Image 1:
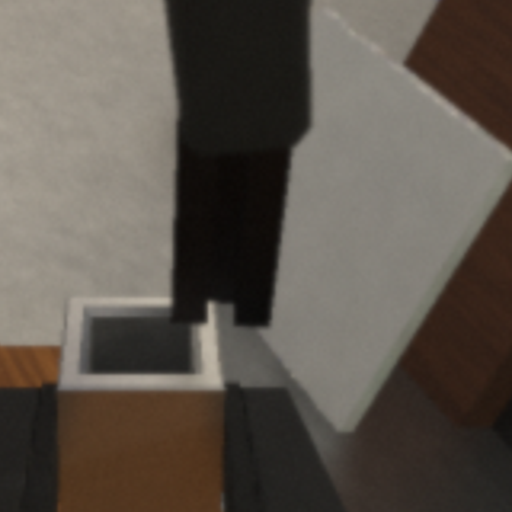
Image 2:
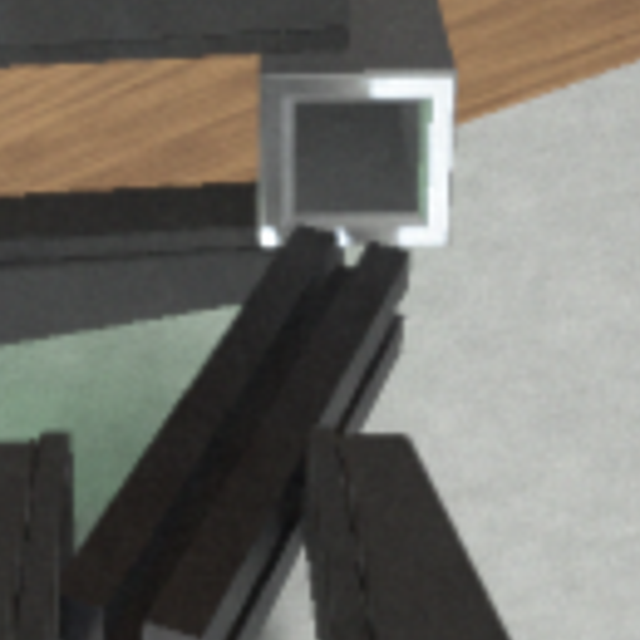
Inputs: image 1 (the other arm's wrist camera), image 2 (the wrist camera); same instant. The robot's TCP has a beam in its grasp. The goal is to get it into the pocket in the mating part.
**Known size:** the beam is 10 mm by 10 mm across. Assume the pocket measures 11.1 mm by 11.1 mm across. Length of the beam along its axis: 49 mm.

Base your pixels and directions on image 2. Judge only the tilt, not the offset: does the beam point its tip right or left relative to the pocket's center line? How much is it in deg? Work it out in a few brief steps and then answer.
Tip at [349, 287]
30 mm back along its center line: [227, 497]
If it were straight, that would be at [371, 513]
The difference has a component of 142.0 px left
At about 14.33 px/mm, that's 142.0 / 14.33 = 9.9 mm
Its back end leans asin(9.9 / 30) = 19° that way, so its tip points right
=> right, 19°
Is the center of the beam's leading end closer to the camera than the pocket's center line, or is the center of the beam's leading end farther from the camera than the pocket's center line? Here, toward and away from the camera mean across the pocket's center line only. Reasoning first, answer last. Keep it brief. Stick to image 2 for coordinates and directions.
Image 2: tip at [349, 287], pocket at [356, 163]
Image 1: tip at [220, 286], pocket at [140, 338]
Let g be the gap along the axis, d the offset away from image 2's camera, and s the offset to the right in image 2
s ≈ -1.8 mm
In image 2 it looks 10.4 mm out along the axis: 0.46 g + 0.89 d + 0.01 s = 10.4
In image 1 it looks 5.3 mm out along the axis: 0.82 g + 0.06 d + 0.56 s = 5.3
Solving: g = 7.1 mm, d = 8.0 mm
=> farther
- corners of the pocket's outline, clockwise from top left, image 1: [90, 309], [190, 309], [195, 370], [86, 370]
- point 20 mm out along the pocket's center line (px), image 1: [140, 169]
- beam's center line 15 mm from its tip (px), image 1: [228, 185]
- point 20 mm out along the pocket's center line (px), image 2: [370, 282]
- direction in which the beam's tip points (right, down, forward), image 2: [0.37, -0.35, 0.86]
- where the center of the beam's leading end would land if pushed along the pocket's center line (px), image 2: [345, 246]
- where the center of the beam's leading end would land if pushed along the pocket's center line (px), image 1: [218, 343]
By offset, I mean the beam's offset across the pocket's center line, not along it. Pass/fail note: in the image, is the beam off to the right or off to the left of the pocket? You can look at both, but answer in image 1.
Off to the right
